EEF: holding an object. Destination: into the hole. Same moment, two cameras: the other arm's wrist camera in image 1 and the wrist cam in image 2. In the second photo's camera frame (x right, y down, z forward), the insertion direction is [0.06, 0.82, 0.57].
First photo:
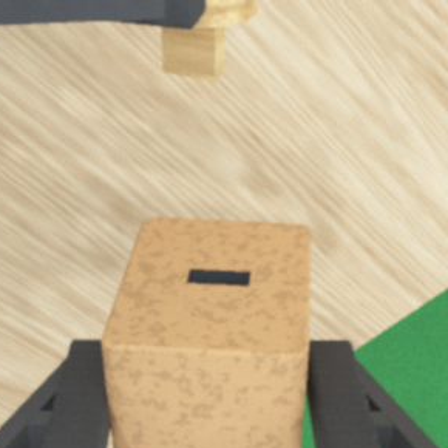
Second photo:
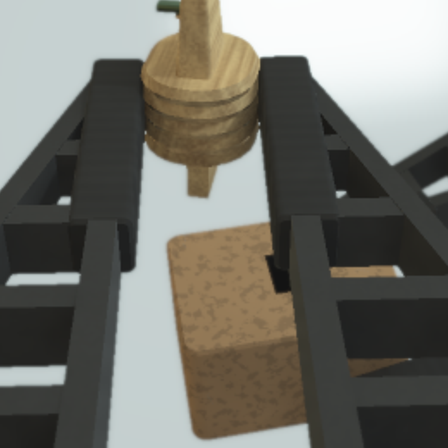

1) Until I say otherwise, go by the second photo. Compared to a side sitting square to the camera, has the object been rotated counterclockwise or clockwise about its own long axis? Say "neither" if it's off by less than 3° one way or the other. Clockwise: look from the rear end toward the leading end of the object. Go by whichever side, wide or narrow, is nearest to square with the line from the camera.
clockwise
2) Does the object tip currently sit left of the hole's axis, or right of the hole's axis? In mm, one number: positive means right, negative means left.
-12.4
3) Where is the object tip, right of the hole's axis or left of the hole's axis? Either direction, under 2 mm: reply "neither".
left
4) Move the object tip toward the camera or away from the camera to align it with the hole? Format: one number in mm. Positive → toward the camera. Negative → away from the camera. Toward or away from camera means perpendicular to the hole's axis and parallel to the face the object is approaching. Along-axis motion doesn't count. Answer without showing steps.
-6.9
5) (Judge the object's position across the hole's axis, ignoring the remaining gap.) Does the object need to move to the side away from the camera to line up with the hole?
Yes
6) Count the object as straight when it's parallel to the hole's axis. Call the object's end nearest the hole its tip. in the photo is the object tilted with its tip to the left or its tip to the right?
left
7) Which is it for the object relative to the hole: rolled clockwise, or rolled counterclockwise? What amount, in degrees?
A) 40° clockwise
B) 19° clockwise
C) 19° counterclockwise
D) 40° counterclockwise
B
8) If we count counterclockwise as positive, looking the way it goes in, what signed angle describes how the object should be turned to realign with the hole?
19°
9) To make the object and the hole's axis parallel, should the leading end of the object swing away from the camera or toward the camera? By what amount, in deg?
away, 2°
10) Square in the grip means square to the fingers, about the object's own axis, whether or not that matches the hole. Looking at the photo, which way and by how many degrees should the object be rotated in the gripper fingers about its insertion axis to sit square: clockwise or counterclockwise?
counterclockwise, 12°
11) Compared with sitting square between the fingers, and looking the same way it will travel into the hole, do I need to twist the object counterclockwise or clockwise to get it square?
counterclockwise
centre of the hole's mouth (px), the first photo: (219, 277)
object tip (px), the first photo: (193, 73)
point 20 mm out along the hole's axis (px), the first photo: (218, 159)
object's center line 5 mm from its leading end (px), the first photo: (193, 40)
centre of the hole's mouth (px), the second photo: (282, 272)
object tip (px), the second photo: (203, 181)
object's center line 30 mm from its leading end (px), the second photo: (200, 12)
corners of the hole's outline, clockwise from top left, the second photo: (264, 255), (288, 251), (300, 290), (275, 294)
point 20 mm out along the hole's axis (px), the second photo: (279, 186)
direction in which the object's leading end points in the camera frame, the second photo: [0.01, 0.84, 0.55]
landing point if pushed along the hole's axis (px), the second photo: (214, 304)
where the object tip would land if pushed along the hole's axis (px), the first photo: (196, 235)
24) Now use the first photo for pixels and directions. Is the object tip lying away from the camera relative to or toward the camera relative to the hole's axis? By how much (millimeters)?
away, 13.8 mm
